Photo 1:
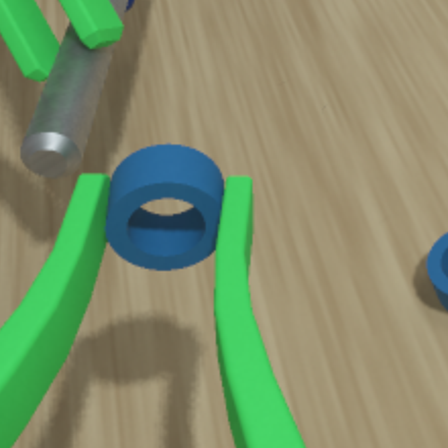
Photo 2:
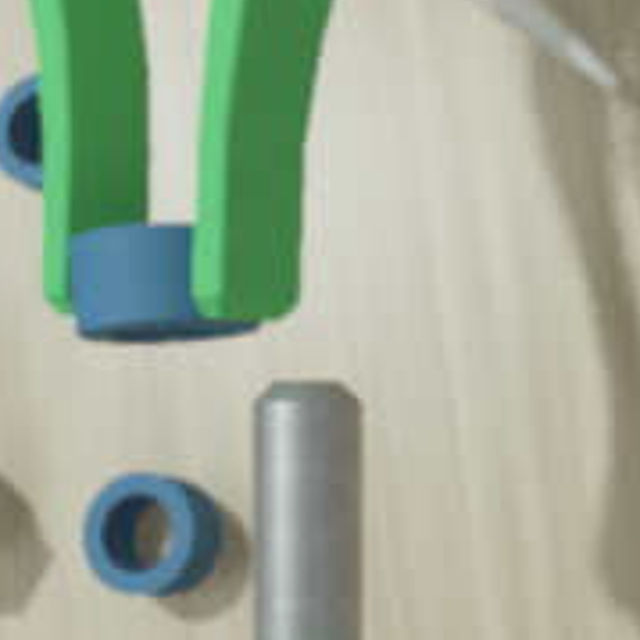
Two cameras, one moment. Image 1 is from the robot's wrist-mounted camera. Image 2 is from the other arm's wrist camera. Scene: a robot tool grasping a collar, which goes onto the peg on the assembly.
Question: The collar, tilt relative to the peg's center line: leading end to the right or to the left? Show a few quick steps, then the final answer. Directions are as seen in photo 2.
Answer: Leading end at [171, 333]
10 mm back along its center line: [164, 237]
If it were straight, that would be at [170, 236]
The difference has a component of 6.9 px to the left
At about 10.09 px/mm, that's 6.9 / 10.09 = 0.7 mm
Its tail end leans asin(0.7 / 10) = 4° that way, so its leading end points to the right
So: right
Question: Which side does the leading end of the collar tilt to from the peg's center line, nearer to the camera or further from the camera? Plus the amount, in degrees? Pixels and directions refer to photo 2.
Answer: nearer, 3°
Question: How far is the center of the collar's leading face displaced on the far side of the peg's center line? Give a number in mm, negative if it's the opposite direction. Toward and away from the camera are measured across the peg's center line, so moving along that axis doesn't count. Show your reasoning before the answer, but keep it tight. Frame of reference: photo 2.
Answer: Photo 2: leading end at [171, 333], peg at [307, 380]
Photo 1: leading end at [167, 187], peg at [48, 163]
Let g be the gap along the axis, d the offset away from photo 2's camera, and s the offset to the right in photo 2
s ≈ -13.1 mm
In photo 2 it looks 4.8 mm out along the axis: 1.0 g - 0.03 d = 4.8
In photo 1 it looks 19.2 mm across the axis (right is positive): 0.93 d - 0.36 s = 19.2
Solving: g = 5.3 mm, d = 15.6 mm
So: 15.6
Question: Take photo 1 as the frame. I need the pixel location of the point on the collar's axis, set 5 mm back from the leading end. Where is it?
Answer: [167, 207]
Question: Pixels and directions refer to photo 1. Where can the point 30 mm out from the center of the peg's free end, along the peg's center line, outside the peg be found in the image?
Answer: [1, 302]
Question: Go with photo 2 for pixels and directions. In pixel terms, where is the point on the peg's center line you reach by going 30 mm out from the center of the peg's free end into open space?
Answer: [306, 62]
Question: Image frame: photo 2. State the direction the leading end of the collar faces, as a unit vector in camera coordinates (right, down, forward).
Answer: [0.08, 1.00, -0.03]
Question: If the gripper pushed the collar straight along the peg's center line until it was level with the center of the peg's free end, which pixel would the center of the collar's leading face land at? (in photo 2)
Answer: [171, 384]
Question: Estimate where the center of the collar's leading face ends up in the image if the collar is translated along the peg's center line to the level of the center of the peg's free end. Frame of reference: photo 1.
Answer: [170, 166]
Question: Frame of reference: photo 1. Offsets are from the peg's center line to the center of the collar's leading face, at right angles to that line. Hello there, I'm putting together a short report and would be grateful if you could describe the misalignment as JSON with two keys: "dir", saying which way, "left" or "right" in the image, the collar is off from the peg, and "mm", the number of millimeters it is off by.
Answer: {"dir": "right", "mm": 19.7}
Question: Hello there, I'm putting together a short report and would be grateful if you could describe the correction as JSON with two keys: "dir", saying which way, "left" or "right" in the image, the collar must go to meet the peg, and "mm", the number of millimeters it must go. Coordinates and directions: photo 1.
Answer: {"dir": "left", "mm": 19.7}
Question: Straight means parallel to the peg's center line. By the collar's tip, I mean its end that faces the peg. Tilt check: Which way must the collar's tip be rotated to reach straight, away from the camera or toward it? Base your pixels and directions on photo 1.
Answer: The tip must be rotated 2° toward the camera.
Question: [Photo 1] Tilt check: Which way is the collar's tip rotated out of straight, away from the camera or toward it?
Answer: The tip is rotated 2° away from the camera.
